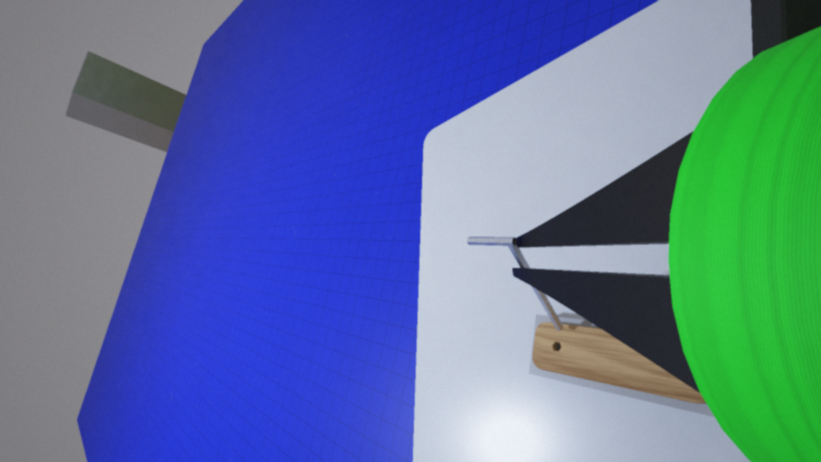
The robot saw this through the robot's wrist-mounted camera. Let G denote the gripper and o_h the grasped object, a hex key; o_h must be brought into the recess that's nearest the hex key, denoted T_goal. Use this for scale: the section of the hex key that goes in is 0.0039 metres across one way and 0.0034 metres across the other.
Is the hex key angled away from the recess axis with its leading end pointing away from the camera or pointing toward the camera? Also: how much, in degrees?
3° away

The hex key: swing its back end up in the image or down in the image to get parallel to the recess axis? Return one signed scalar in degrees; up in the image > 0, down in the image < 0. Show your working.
Leading end at (560, 327)
50 mm back along its center line: (519, 258)
If it were straight, that would be at (495, 310)
The difference has a component of 57.1 px up in the image
At about 2.4 px/mm, that's 57.1 / 2.4 = 23.8 mm
Its back end leans asin(23.8 / 50) = 28° that way, so its leading end points down in the image
Answer: -28

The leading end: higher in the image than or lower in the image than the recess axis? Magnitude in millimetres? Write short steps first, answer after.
Leading end at (560, 327), recess at (556, 346)
Gap along the axis ≈ 4.2 mm
Pushed straight in, it lands at (564, 329)
Its miss has a component of 18.6 px up in the image
Scale that way ≈ 2.09 px/mm
Offset = 18.6 / 2.09 = 8.9 mm
Answer: 8.9 mm higher

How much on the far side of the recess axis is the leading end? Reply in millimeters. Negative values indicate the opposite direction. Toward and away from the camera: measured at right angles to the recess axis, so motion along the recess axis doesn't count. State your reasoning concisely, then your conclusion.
Leading end at (560, 327), recess at (556, 346)
Gap along the axis ≈ 4.2 mm
Pushed straight in, it lands at (564, 329)
Its miss has a component of 4.6 px toward the camera
Scale that way ≈ 1.89 px/mm
Offset = 4.6 / 1.89 = 2.4 mm
Answer: -2.4

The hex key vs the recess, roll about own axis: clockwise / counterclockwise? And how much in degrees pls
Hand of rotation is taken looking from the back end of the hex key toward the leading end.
Can't tell exactly from this view: somewhere between 7° clockwise and 25° counterclockwise. I'd look again from closer, or from another side.
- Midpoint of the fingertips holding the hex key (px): (516, 257)
